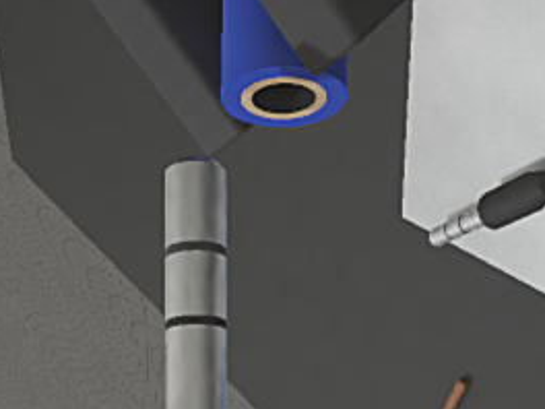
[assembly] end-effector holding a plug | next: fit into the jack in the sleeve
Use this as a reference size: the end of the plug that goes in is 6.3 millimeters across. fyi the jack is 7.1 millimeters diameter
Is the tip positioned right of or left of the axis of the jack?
Left
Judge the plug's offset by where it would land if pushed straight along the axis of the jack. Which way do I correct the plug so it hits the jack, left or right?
right
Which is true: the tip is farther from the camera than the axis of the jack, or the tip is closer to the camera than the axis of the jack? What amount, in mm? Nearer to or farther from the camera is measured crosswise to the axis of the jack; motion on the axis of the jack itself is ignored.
Closer, 5.0 mm
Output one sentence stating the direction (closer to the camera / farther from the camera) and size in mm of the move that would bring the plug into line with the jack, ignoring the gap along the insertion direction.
Move it 5.0 mm farther from the camera.
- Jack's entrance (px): (283, 98)
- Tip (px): (195, 164)
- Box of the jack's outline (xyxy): [251, 82, 316, 113]
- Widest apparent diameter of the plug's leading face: 42 px
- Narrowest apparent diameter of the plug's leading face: 17 px
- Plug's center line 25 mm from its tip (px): (196, 403)
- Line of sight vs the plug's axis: 68°
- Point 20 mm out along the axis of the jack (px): (280, 280)
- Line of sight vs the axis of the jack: 64°
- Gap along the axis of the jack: 9.4 mm
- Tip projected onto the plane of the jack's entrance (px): (197, 75)
